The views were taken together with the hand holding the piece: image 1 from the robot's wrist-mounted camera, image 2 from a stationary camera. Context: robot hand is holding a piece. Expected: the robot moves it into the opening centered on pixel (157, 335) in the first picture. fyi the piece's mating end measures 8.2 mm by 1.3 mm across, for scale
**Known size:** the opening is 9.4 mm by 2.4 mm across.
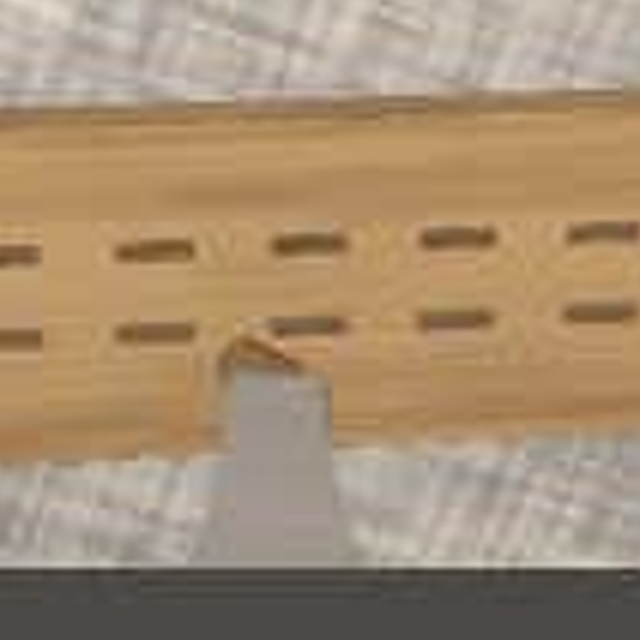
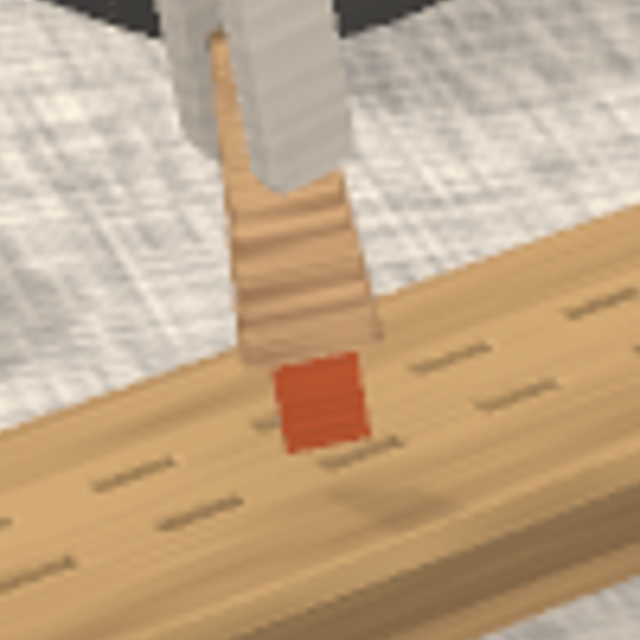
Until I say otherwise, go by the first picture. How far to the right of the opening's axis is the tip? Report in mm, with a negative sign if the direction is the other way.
+12.9
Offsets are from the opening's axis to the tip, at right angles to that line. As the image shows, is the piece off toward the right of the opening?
Yes
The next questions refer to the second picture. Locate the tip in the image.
(328, 443)
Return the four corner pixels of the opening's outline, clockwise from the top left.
(152, 520), (233, 490), (248, 499), (167, 529)
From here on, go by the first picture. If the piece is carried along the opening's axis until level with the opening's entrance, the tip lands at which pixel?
(267, 344)
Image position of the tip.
(270, 353)
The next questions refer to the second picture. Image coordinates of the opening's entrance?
(200, 510)
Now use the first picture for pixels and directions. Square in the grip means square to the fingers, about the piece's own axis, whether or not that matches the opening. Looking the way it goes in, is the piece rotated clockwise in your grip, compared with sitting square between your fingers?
Yes
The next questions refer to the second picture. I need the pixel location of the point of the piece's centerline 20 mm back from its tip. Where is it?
(295, 251)
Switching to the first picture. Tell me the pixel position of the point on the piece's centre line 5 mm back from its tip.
(271, 365)
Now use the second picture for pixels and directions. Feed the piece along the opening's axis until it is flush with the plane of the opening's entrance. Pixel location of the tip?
(329, 473)
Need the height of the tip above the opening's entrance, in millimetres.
3.1 mm
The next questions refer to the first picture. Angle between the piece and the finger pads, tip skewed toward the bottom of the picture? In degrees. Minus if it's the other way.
+3
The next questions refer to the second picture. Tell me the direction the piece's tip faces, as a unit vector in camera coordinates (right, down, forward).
[0.14, 0.81, 0.56]
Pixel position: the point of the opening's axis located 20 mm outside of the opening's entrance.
(188, 315)
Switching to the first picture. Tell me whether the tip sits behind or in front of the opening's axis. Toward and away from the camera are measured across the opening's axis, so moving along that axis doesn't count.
Behind
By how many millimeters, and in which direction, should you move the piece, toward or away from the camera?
5.2 mm toward the camera
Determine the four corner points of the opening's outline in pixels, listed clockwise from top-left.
(119, 328), (194, 324), (195, 342), (120, 346)
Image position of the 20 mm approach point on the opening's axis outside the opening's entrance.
(169, 396)
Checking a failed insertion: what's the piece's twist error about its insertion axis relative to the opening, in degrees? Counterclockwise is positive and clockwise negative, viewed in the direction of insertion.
-28°
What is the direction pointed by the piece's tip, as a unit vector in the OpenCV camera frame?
[-0.02, -0.22, 0.98]
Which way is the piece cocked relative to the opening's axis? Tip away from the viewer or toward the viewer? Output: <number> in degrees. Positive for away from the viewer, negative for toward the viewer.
+5
